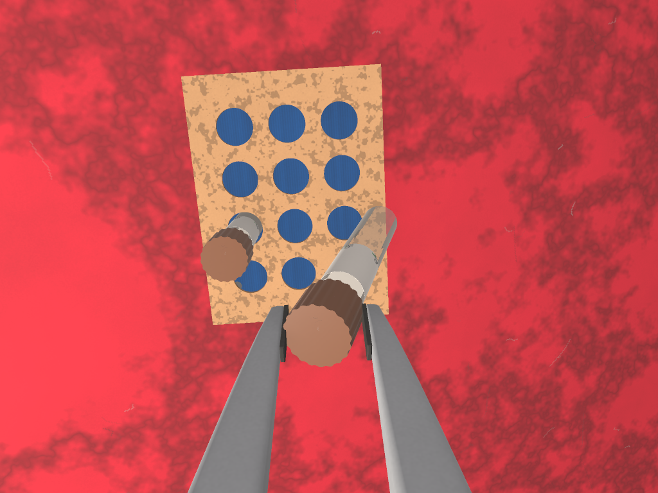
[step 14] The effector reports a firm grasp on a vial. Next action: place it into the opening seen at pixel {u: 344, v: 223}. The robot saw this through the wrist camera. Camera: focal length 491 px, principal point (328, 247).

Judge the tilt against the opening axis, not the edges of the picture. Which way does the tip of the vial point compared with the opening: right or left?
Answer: Right
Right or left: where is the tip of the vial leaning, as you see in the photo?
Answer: right
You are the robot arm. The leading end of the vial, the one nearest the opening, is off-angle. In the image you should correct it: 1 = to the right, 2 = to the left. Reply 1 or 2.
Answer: 2
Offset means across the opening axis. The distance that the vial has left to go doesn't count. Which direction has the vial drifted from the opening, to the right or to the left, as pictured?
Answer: It has drifted to the right.
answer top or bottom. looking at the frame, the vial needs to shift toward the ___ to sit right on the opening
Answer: bottom
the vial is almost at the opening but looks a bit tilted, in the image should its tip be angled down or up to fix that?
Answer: its tip should be angled down.
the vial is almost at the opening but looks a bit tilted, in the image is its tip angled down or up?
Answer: its tip is angled up.
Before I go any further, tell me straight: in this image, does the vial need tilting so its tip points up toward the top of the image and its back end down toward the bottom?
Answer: No
